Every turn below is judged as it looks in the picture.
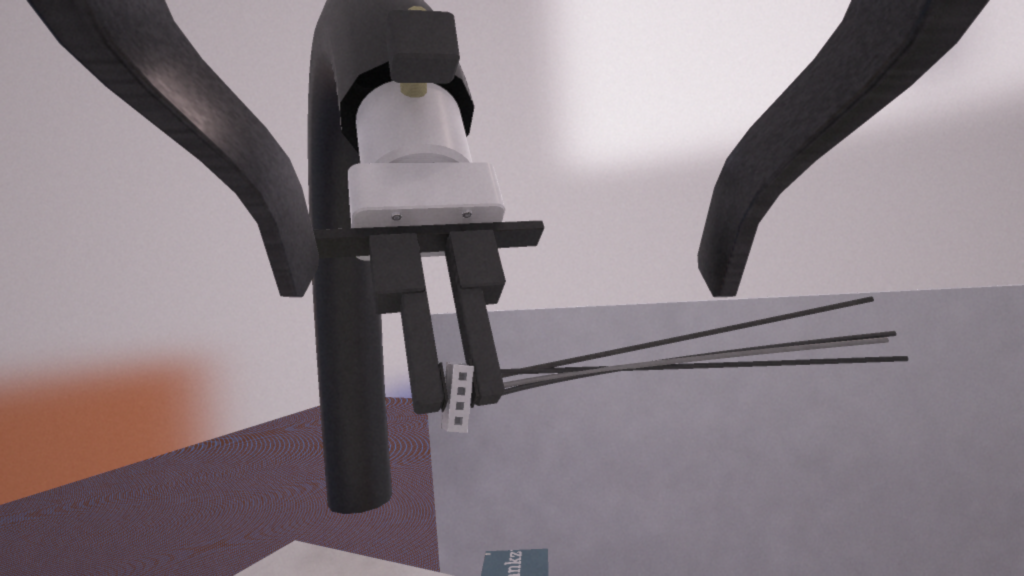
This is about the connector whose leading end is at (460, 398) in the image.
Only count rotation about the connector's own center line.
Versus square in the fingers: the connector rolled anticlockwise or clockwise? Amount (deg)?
Clockwise, 11°
